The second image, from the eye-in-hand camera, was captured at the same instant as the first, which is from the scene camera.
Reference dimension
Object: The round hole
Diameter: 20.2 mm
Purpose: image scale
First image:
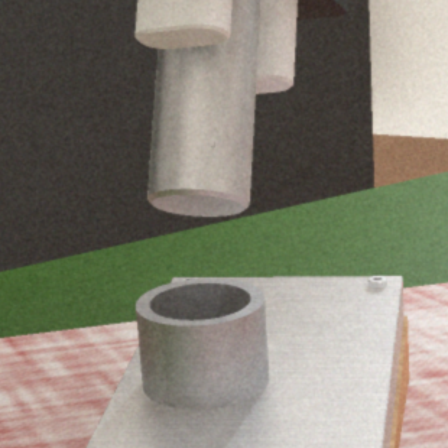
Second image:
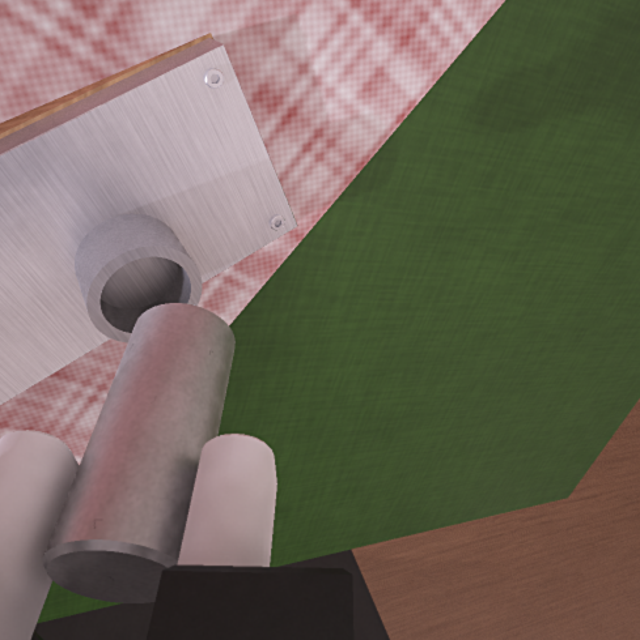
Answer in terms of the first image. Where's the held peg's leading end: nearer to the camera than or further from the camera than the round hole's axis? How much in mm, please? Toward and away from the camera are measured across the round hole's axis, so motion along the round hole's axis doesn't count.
Nearer, 3.8 mm
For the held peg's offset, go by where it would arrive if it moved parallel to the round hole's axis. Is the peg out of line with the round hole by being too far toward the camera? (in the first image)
Yes
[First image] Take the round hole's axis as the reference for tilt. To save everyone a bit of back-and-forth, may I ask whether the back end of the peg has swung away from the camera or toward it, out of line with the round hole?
Away
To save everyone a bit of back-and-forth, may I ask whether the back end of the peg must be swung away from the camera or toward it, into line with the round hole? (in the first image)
Toward
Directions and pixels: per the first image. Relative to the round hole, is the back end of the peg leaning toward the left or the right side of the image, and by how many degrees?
Toward the right side, 8 degrees
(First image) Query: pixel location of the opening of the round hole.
(200, 301)
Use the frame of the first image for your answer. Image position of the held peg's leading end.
(198, 205)
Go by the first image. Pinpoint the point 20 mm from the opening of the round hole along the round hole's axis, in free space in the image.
(192, 205)
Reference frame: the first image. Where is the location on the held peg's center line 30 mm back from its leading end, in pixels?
(207, 57)
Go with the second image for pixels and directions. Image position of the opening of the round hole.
(147, 296)
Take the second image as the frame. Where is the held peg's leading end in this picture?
(186, 335)
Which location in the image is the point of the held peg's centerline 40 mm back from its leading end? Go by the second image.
(124, 547)
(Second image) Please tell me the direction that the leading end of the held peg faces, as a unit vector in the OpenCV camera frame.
[0.02, -0.63, 0.78]
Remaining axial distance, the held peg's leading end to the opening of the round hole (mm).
21.0 mm
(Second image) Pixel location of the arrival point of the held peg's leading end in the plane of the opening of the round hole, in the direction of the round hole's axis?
(158, 282)
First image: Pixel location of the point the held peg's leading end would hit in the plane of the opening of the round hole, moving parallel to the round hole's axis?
(205, 307)
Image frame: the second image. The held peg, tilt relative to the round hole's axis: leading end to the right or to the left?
Right
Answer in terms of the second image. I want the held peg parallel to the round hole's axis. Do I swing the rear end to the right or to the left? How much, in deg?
Right, 32 deg
